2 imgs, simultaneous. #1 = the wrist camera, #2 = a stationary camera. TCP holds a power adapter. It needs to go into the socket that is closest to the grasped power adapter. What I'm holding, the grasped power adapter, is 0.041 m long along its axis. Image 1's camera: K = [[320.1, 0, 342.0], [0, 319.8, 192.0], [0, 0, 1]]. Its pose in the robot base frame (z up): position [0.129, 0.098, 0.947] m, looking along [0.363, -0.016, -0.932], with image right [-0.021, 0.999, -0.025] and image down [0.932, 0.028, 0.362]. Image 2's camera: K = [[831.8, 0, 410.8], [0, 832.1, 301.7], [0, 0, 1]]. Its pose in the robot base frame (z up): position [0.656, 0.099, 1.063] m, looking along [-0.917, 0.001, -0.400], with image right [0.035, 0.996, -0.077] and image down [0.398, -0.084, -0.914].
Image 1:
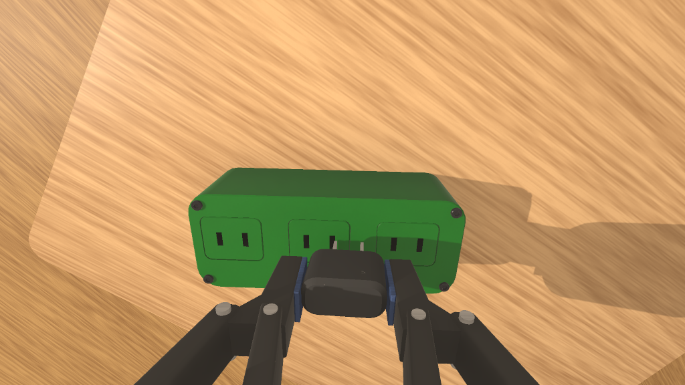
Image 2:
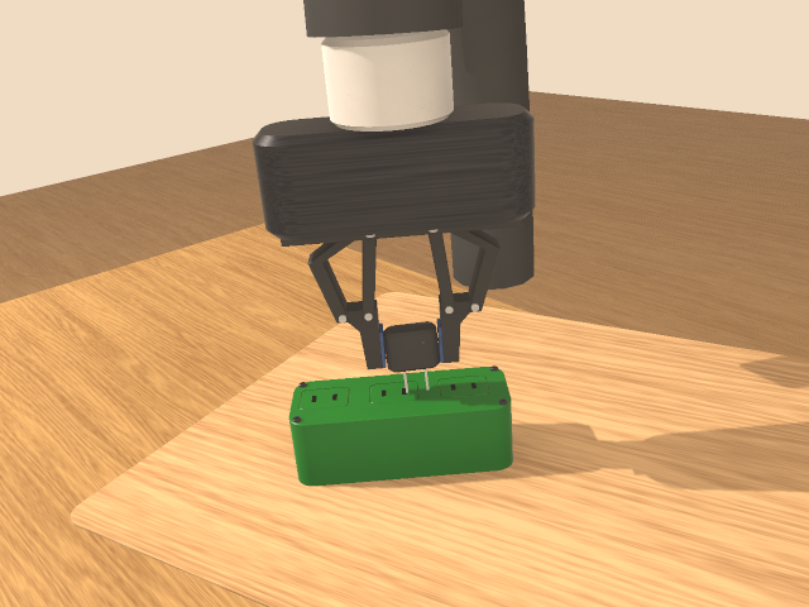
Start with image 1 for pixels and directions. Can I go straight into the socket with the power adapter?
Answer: No. Swing the power adapter's back end 3 degrees to the right and 2 degrees further from the camera, pivoting on its tip. Move the power adapter 14.6 mm to the left. Then guide it straight in.
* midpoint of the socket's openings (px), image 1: (319, 242)
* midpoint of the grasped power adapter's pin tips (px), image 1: (348, 246)
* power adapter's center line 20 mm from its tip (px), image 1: (346, 269)
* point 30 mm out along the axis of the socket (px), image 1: (312, 279)
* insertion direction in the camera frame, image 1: [0.03, -0.36, 0.93]
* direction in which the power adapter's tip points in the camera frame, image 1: [0.07, -0.32, 0.94]
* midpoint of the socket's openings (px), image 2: (394, 392)
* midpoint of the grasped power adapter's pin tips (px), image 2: (417, 389)
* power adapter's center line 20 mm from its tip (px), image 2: (413, 359)
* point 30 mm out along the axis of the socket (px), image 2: (389, 348)
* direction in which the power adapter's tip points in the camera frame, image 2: [0.12, 0.92, 0.36]
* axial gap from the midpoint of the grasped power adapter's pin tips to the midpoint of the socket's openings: 1.4 mm
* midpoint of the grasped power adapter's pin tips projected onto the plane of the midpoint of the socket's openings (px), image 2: (417, 391)
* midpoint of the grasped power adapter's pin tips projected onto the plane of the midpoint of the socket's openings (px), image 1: (348, 245)
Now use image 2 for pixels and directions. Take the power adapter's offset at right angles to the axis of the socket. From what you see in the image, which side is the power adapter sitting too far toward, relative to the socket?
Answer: The right
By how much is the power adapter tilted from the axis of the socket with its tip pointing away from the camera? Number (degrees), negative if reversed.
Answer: -2
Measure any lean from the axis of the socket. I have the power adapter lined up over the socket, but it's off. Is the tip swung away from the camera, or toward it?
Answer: Toward the camera.
